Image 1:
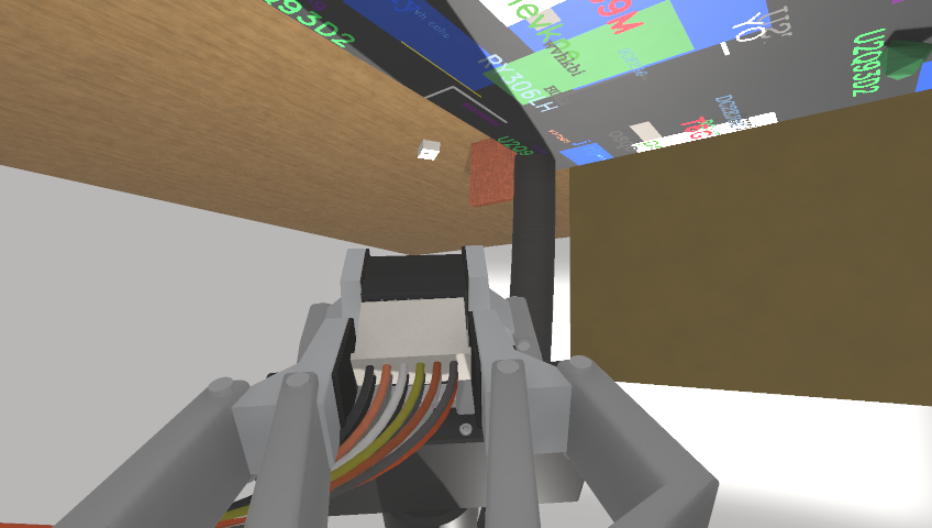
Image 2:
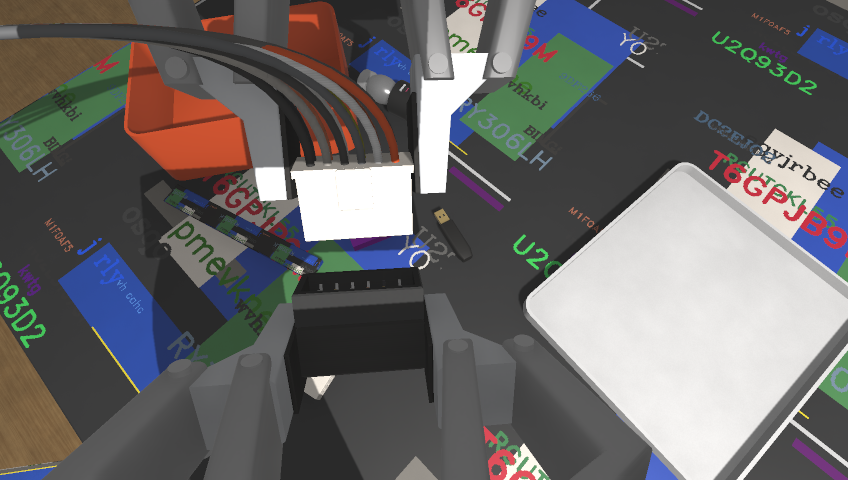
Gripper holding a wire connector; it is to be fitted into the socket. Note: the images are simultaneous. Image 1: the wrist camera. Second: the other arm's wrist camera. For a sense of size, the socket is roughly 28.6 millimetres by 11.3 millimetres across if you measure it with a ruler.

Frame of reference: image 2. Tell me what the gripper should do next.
Tilt the wire connector's rear end 11° farther from the camera, pivoting on its leading end. Move the wire connector 1.2 mm left and 8.8 mm closer to the camera. Then push it straight in.
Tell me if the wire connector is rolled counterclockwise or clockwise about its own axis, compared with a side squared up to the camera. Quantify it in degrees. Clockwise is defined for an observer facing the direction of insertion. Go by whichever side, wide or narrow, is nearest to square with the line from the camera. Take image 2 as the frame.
3° clockwise
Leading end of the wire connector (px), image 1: x=414, y=312
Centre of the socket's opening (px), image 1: x=415, y=313
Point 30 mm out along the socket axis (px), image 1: x=412, y=383
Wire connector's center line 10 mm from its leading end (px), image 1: x=413, y=340
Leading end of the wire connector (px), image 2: x=360, y=229
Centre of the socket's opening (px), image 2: x=359, y=279
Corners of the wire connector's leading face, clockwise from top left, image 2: x=310, y=223, x=409, y=217, x=412, y=235, x=305, y=242
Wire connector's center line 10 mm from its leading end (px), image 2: x=356, y=195
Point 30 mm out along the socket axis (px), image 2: x=350, y=165
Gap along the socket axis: 11.3 mm
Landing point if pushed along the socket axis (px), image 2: x=362, y=267
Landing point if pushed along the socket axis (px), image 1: x=415, y=289
